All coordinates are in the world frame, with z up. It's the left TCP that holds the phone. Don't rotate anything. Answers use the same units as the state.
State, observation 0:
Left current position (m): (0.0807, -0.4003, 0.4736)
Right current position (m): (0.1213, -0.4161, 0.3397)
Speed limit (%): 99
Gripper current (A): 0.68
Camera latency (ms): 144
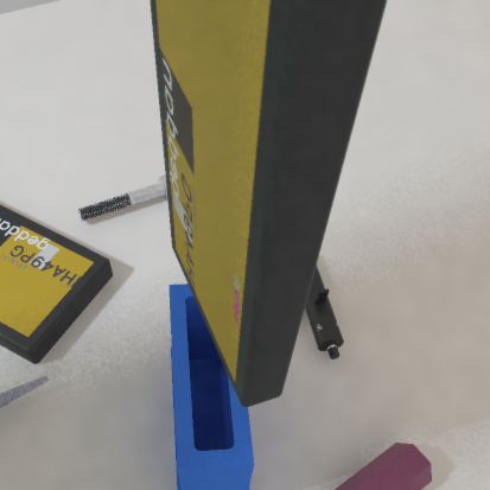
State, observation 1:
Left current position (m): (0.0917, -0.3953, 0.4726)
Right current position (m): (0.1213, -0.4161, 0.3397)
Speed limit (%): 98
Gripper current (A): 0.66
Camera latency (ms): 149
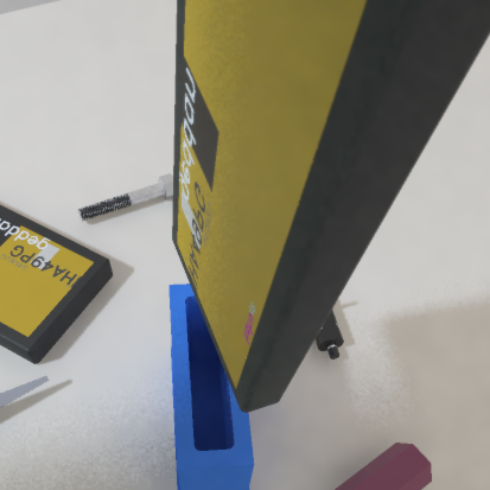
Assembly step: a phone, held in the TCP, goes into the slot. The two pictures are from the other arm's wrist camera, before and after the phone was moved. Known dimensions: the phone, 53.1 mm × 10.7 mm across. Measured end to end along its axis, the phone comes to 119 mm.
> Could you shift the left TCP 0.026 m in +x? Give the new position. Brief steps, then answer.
Now at (0.0917, -0.3953, 0.4726)
Move by (0.0260, 0.0000, 0.0000)
x: 0.0917 + 0.0260 = 0.1177
y: -0.3953 + 0.0000 = -0.3953
z: 0.4726 + 0.0000 = 0.4726
So: (0.1177, -0.3953, 0.4726)
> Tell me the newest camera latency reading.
149 ms
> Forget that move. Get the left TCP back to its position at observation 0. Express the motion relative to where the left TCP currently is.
(-0.0110, -0.0050, 0.0010)
